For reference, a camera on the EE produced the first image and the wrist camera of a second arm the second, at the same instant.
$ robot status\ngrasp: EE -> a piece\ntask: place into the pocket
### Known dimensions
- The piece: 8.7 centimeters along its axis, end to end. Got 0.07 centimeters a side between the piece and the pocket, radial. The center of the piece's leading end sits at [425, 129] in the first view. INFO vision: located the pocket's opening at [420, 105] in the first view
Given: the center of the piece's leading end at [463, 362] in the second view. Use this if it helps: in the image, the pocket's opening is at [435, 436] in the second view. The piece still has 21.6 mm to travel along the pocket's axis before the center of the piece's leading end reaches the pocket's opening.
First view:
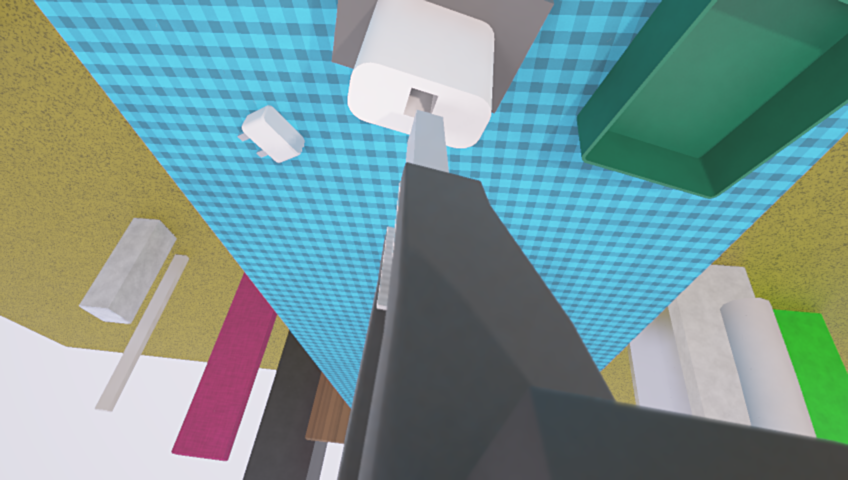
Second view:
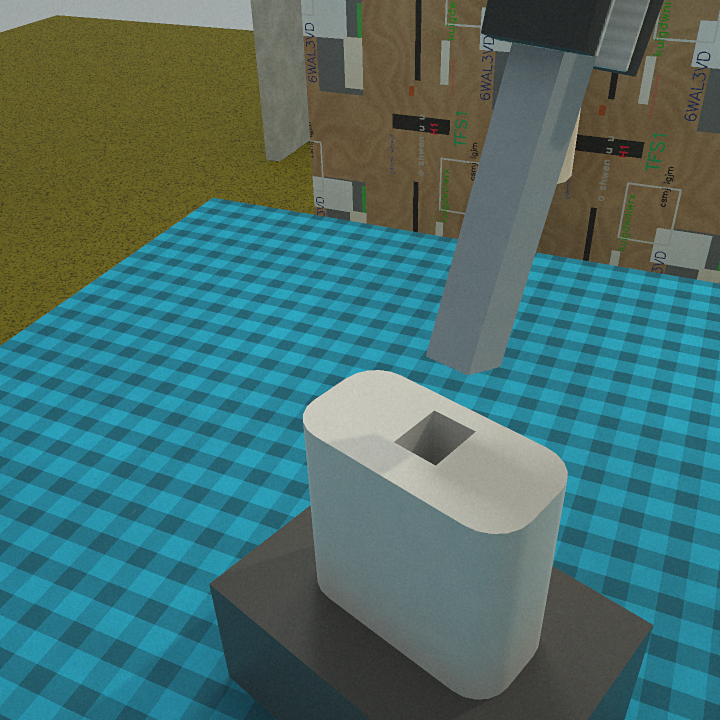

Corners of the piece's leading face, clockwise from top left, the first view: [416, 109], [443, 116], [433, 148], [407, 141]
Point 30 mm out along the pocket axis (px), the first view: [412, 149]
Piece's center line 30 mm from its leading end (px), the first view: [425, 157]
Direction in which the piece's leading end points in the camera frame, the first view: [0.00, -0.58, 0.82]
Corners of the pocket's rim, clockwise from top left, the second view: [393, 442], [434, 410], [475, 431], [435, 465]
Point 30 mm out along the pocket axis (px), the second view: [438, 338]
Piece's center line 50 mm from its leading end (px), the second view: [525, 151]
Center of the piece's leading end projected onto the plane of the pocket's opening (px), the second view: [459, 431]
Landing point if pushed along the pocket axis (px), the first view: [430, 98]
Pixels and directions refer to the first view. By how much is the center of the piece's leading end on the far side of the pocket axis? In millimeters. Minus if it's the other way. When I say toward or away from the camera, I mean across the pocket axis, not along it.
-5.1
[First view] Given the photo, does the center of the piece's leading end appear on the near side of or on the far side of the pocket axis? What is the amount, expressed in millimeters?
Near side, 5.1 mm
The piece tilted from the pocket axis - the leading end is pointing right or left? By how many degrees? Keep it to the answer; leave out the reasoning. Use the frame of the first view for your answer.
Left, 3°
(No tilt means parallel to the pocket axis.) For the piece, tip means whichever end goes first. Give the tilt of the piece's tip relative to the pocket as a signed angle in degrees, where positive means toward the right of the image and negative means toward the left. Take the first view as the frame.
-3°
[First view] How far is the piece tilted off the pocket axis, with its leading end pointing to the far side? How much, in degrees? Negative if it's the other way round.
+22
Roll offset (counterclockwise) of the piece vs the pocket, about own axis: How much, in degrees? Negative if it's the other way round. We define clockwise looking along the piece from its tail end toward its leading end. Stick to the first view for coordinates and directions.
+2
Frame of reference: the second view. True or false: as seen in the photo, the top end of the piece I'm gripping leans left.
False
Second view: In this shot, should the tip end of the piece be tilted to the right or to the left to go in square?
It should be tilted to the right.
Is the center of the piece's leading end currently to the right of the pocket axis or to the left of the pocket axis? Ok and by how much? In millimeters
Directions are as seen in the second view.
Right, 6.0 mm
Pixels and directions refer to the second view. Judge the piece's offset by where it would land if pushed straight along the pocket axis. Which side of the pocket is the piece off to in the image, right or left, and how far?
Right, 6.0 mm
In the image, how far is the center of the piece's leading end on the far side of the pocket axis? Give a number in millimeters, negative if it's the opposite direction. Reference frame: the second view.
+2.7
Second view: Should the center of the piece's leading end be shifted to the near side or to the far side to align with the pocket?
Near side
